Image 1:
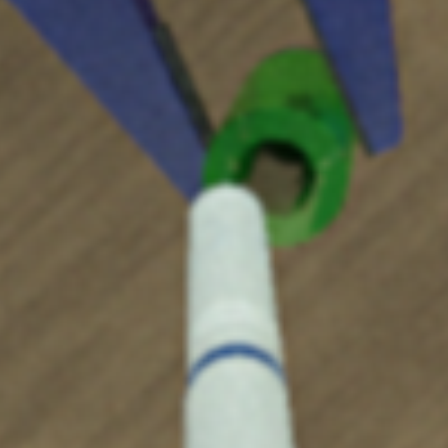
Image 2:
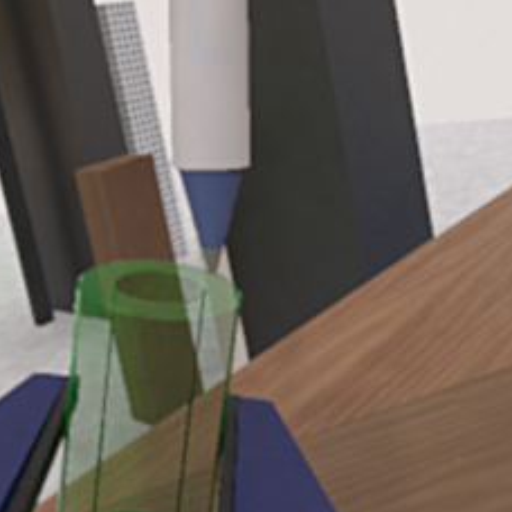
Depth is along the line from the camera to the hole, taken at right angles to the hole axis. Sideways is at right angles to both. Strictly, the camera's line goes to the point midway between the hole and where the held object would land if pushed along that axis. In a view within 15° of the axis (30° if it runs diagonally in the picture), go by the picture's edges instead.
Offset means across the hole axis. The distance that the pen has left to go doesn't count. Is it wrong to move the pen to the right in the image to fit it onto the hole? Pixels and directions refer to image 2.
Yes
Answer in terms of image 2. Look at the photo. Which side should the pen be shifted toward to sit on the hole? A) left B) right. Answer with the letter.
A
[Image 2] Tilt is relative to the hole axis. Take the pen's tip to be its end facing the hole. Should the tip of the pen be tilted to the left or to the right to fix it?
The tip should be tilted to the left.
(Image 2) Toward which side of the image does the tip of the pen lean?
Right
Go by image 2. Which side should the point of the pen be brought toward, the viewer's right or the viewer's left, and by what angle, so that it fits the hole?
The viewer's left, 7°
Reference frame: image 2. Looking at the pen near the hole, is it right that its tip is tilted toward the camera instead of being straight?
Yes
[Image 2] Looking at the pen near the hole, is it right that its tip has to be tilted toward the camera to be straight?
No
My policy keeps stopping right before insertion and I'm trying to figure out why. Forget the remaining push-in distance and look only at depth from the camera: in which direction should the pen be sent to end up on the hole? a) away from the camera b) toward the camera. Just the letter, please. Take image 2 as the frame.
a
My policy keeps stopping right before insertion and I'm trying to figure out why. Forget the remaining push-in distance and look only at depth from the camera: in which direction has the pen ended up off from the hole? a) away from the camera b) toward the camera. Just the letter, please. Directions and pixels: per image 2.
b
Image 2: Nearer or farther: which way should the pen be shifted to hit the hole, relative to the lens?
Farther
